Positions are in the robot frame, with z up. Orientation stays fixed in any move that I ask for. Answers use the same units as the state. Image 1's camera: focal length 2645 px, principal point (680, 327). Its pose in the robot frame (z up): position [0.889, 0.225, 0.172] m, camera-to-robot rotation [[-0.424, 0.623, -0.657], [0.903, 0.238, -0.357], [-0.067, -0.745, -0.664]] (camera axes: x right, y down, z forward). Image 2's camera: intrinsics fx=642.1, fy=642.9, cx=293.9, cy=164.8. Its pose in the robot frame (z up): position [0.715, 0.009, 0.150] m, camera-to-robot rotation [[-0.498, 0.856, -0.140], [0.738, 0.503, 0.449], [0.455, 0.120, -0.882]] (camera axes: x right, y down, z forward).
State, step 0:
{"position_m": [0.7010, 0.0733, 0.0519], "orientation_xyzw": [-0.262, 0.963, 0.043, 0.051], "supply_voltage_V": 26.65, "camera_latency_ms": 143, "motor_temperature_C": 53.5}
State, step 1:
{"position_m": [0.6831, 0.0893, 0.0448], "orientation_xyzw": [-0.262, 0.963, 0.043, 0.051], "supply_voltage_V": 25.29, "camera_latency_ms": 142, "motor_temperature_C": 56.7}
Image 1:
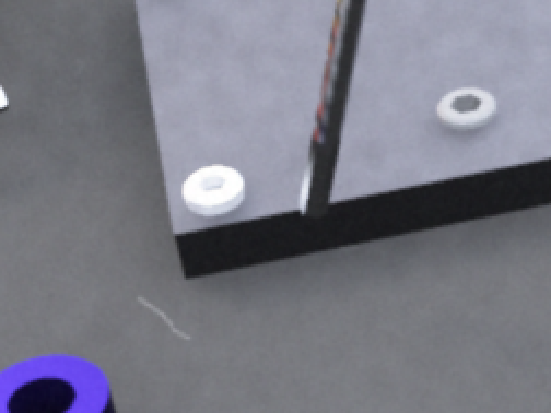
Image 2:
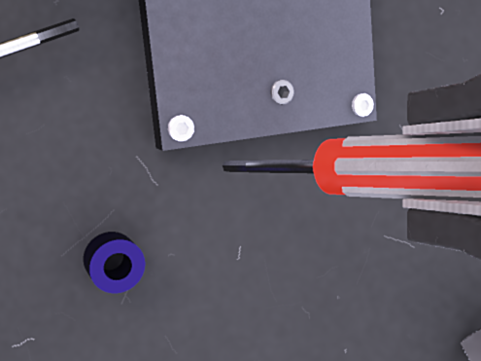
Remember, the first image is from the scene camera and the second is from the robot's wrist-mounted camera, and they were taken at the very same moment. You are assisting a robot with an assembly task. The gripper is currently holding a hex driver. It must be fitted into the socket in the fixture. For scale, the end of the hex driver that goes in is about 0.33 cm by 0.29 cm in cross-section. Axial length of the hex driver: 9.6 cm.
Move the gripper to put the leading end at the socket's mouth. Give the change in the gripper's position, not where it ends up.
[-0.0275, 0.0046, -0.0029]
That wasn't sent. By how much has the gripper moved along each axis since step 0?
[-0.0179, 0.0160, -0.0071]
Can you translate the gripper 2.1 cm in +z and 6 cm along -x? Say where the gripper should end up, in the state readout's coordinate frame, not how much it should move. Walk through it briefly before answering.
Now at [0.6831, 0.0893, 0.0448]
Move by [-0.0600, 0.0000, 0.0210]
x: 0.6831 - 0.0600 = 0.6231
y: 0.0893 + 0.0000 = 0.0893
z: 0.0448 + 0.0210 = 0.0658
So: [0.6231, 0.0893, 0.0658]
